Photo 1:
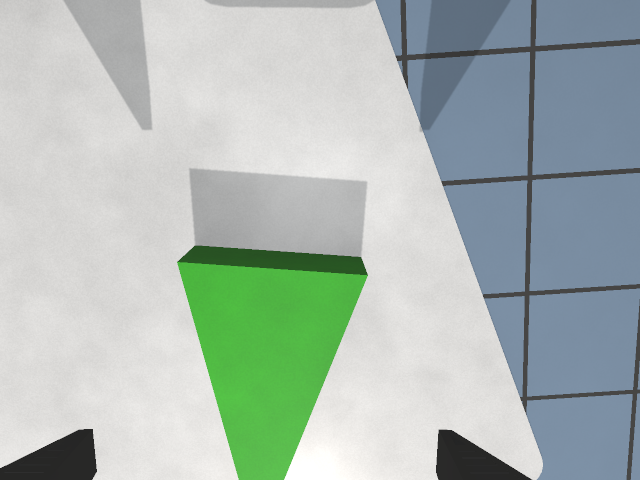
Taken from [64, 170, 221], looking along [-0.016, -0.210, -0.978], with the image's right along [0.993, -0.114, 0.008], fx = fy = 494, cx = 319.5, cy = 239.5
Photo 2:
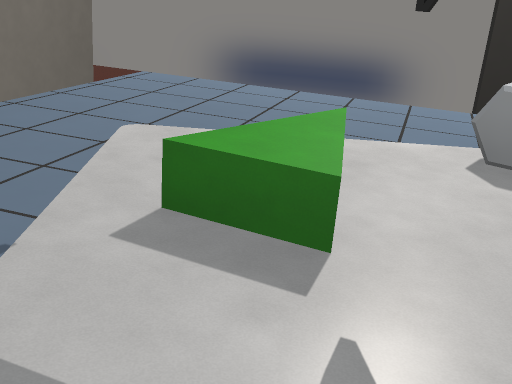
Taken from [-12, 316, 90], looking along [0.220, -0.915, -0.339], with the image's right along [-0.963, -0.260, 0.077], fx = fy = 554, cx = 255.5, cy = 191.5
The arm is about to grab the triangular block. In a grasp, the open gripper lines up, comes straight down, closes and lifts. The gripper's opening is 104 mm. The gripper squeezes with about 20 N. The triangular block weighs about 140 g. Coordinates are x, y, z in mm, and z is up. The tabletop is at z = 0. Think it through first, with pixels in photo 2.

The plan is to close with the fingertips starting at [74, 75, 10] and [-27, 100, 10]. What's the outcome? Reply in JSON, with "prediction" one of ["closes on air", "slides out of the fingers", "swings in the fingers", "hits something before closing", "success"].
Open fingertips: [203, 162] and [418, 216]
Their height above the table: 10 mm
Way in: clear.
The fingers overlap it by 20 mm from their tips.
Width at the pads: 61 mm
Once gripped, the pads press on it about 15° from head-on.
Weight: about 140 g
Center of mass: [286, 167], 8 mm horizontally from the middle of where it's gripped
The pads can hold that.
Answer: {"prediction": "success"}
